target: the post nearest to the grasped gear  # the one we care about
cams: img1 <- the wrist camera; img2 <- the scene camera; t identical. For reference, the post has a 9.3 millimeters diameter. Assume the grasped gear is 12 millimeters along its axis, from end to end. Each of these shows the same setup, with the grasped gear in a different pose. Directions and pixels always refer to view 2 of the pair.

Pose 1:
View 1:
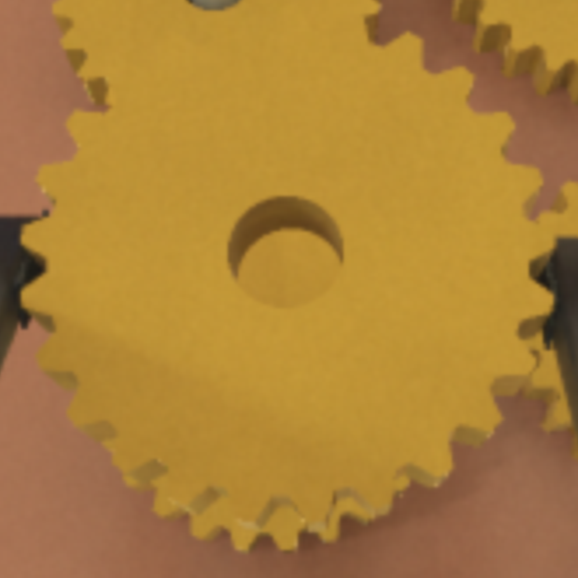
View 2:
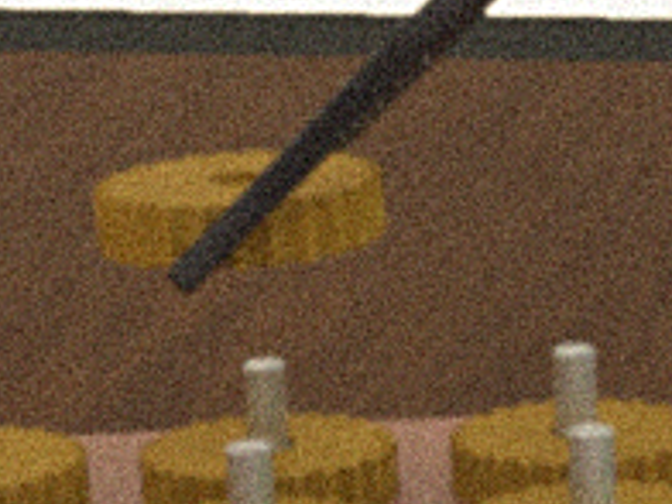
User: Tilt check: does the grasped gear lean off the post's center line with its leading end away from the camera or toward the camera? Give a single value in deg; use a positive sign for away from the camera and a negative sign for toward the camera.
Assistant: 1

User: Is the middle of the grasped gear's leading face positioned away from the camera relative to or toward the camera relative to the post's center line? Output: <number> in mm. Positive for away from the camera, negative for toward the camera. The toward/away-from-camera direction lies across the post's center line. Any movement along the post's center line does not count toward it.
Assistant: 5

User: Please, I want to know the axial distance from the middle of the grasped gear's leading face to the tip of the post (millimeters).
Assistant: 41

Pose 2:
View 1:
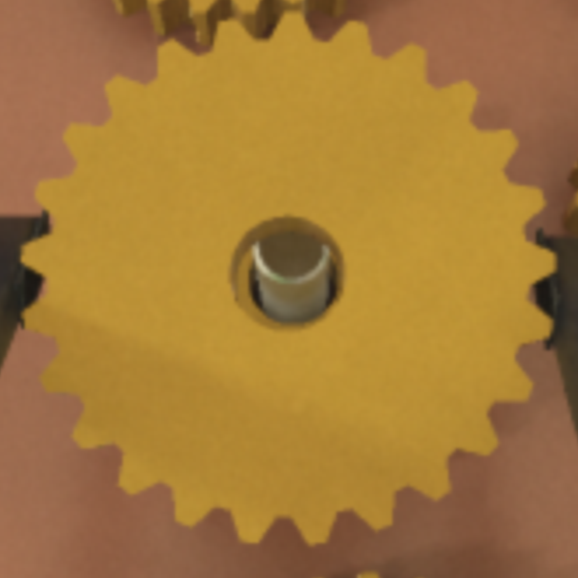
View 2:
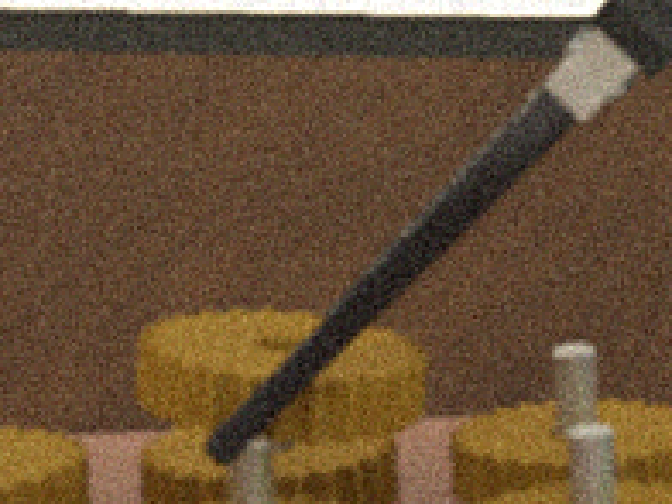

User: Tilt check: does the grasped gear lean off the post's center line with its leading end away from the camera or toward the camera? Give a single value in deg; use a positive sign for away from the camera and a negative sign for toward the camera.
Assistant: 1

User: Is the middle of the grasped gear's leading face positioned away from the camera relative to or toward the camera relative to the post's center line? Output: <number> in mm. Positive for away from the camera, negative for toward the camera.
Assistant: -1

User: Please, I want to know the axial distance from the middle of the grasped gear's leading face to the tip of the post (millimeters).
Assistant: 8

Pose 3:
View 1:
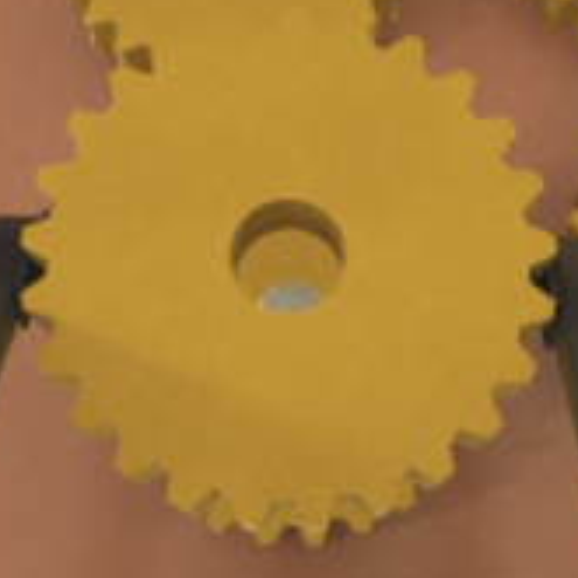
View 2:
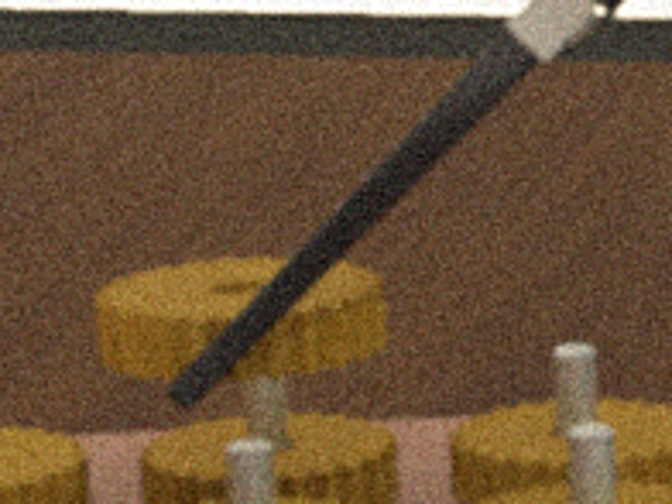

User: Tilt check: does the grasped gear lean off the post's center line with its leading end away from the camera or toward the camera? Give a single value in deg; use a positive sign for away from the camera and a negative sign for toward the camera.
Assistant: 0

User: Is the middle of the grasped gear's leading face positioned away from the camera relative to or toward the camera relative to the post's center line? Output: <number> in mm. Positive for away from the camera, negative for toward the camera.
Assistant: 0

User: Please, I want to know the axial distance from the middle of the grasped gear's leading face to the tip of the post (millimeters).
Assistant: 20

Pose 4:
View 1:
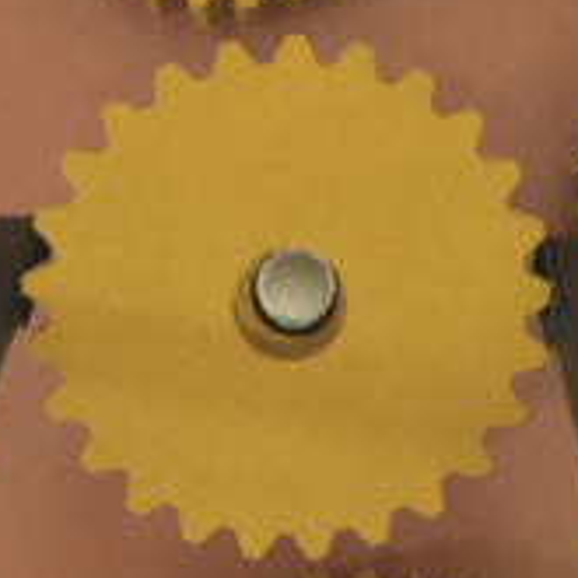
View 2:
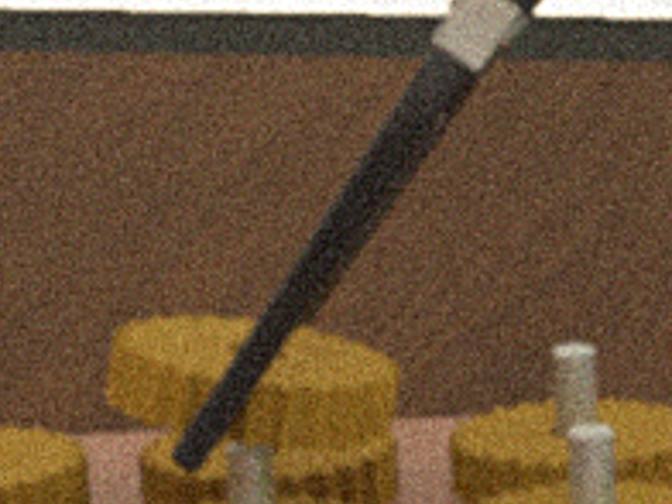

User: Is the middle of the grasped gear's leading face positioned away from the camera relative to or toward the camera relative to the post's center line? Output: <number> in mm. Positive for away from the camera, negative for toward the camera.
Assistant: -1

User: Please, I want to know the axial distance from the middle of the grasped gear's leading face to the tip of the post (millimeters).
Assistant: 7
